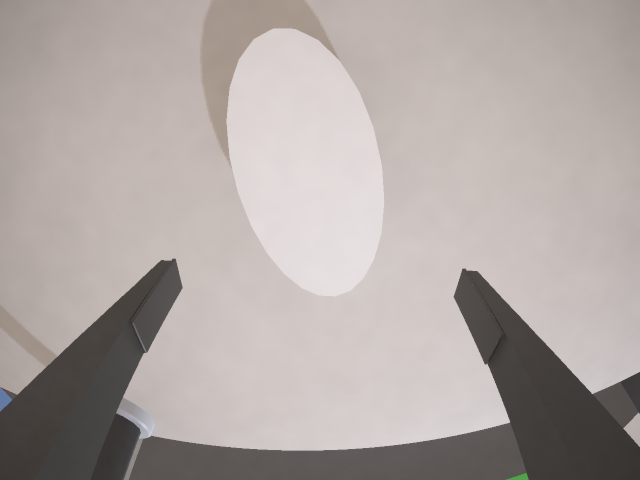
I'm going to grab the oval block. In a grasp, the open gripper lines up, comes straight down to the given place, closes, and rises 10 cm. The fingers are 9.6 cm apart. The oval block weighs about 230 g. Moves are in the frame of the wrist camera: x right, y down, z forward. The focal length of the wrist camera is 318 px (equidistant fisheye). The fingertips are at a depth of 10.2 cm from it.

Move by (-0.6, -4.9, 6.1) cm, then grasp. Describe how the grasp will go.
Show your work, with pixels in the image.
Open fingertips: (219, 169) and (398, 174)
Their height above the table: 2.2 cm
Way in: clear.
The fingers overlap it by 0.7 cm from their tips.
Width at the pads: 7.8 cm
Once gripped, the pads press on it about 10° from head-on.
Weight: about 230 g
Center of mass: (309, 170), 0.2 cm horizontally from the middle of where it's gripped
The pads can hold that.
Answer: It's held firmly, and lifts cleanly.

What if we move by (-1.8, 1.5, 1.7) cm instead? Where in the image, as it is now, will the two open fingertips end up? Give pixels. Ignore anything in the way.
(160, 302) and (396, 315)
